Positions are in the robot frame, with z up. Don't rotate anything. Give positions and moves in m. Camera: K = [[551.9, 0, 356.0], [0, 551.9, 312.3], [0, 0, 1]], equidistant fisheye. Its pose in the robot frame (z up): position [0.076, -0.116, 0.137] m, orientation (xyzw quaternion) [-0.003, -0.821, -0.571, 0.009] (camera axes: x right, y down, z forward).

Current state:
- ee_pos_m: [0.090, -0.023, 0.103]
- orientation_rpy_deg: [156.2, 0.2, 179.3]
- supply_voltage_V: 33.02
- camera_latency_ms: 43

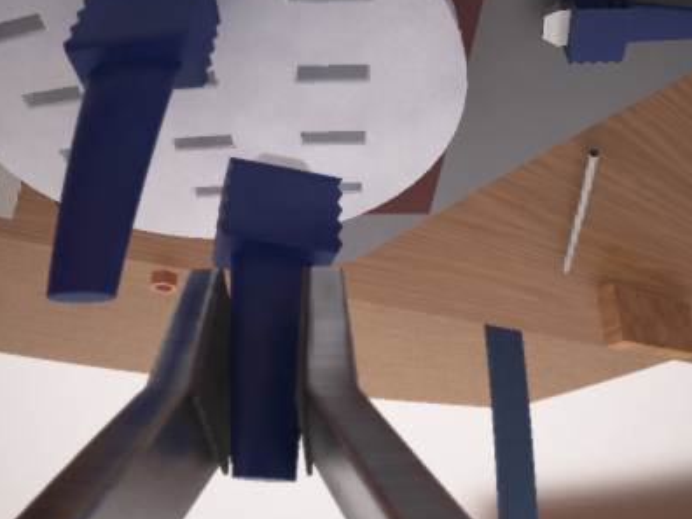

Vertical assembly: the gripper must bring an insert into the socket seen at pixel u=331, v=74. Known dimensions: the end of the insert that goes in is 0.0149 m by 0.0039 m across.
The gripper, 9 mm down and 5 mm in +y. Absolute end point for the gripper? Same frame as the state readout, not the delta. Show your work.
Now at [0.090, -0.023, 0.103]
Move by [0.000, 0.005, -0.009]
x: 0.090 + 0.000 = 0.090
y: -0.023 + 0.005 = -0.018
z: 0.103 - 0.009 = 0.094
So: [0.090, -0.018, 0.094]
